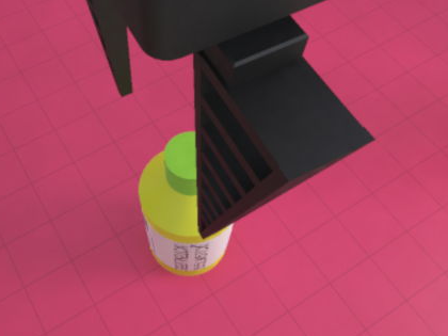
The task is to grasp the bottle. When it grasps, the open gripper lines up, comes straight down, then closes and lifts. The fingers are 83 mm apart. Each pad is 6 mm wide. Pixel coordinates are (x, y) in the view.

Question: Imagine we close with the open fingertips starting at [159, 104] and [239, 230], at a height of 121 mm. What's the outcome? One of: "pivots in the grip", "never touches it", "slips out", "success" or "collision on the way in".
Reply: success
